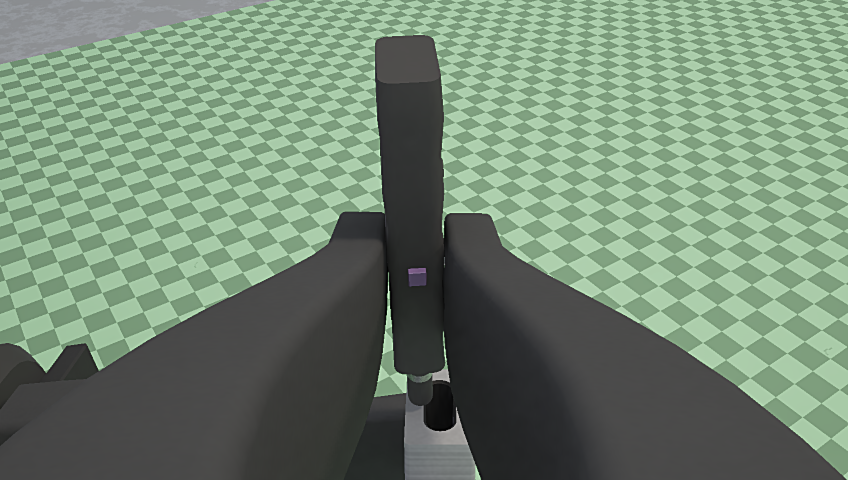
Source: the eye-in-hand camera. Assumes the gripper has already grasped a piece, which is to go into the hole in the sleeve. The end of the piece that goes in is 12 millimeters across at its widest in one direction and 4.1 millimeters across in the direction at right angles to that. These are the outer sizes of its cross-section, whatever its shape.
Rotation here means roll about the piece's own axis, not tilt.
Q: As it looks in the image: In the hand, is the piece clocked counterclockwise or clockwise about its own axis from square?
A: counterclockwise
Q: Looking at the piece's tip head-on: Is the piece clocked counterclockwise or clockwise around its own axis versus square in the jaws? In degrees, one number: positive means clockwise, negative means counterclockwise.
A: +4
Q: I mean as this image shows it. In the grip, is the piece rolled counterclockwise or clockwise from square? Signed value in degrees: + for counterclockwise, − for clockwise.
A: +4
